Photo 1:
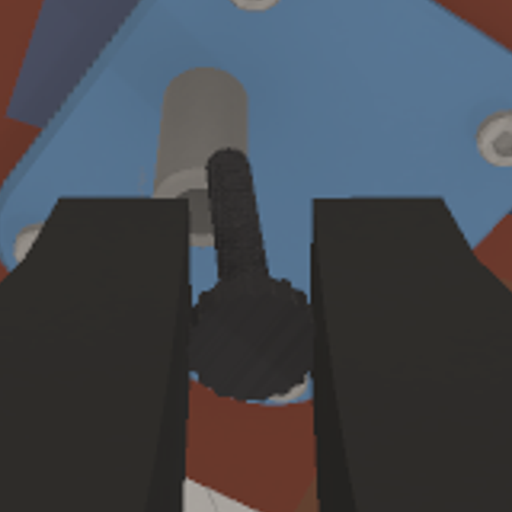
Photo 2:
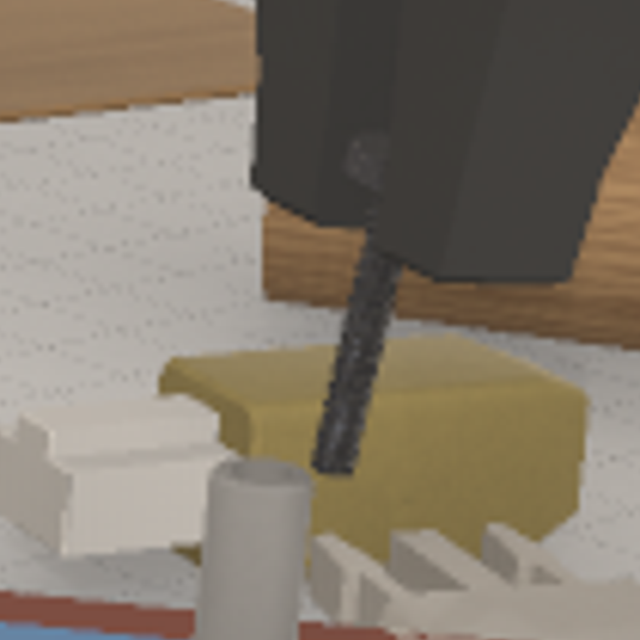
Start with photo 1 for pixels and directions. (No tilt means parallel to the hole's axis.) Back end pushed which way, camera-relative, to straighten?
Away from the camera.

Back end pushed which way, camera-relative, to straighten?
Away from the camera.

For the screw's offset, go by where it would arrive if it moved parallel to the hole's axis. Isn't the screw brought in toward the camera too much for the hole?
Yes

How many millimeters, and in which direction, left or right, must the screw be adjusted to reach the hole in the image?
2 mm, left

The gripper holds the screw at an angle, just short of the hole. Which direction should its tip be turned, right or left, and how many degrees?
Right, 4 degrees

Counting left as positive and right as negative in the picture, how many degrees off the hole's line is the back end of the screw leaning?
-4°

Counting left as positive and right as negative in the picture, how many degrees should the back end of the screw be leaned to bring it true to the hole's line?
4°
